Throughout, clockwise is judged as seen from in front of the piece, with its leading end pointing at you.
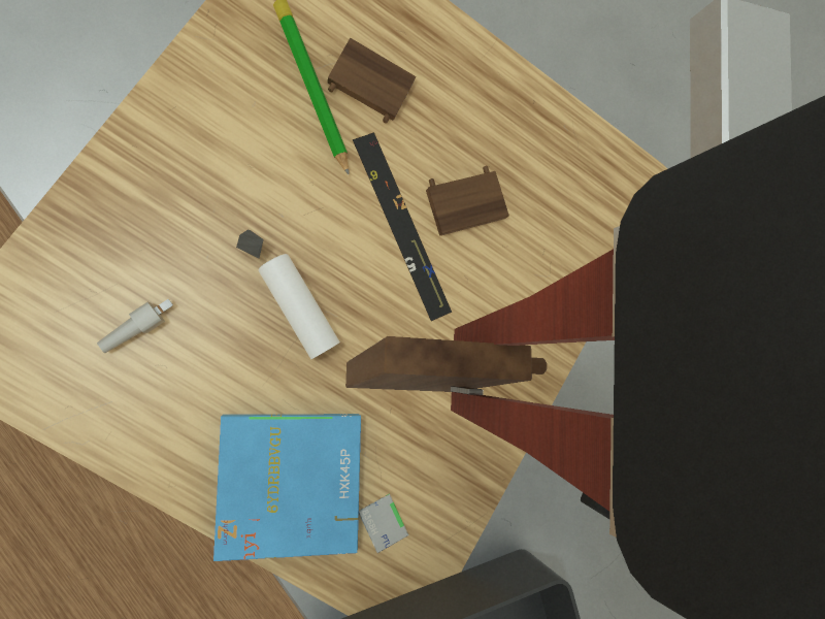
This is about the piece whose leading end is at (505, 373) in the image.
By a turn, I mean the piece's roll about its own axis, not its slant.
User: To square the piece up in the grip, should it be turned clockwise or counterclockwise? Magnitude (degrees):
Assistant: counterclockwise, 6 degrees
